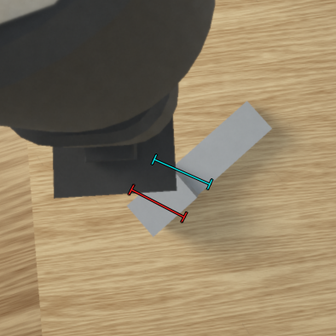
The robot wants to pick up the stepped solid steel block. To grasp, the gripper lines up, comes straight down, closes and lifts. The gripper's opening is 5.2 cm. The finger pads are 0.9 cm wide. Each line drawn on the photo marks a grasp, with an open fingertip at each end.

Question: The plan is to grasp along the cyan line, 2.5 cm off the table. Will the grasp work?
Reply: No
